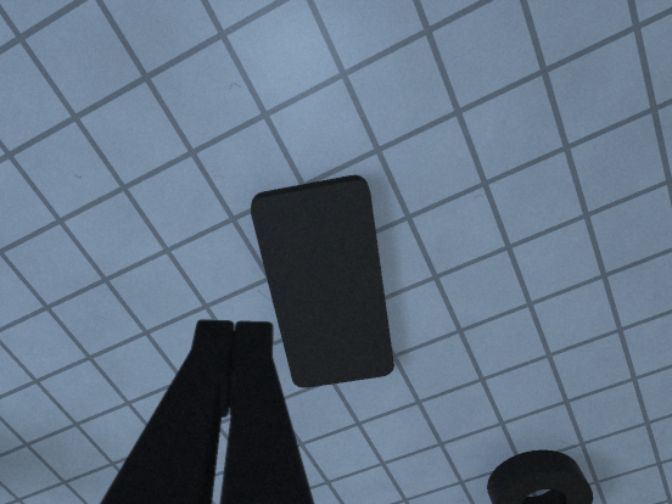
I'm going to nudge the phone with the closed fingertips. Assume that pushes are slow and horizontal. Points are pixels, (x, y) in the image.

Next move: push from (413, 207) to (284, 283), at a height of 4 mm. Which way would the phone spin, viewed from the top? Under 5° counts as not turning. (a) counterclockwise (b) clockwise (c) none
a
